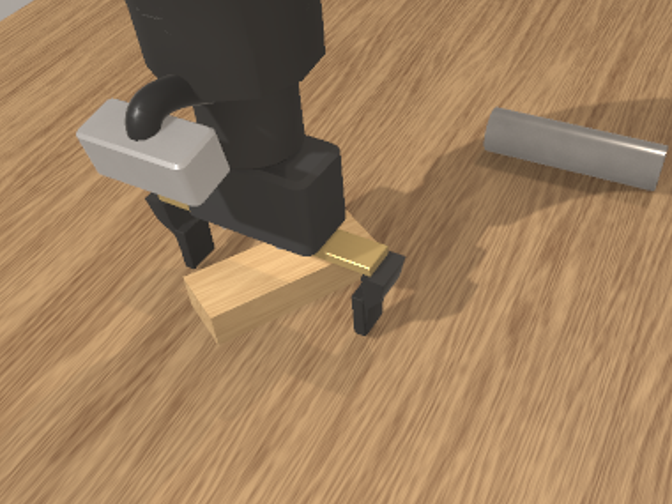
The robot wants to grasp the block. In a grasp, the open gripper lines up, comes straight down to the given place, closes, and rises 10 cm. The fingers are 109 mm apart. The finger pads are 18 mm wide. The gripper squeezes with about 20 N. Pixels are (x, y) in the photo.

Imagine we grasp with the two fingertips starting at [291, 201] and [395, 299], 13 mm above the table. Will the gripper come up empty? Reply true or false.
false
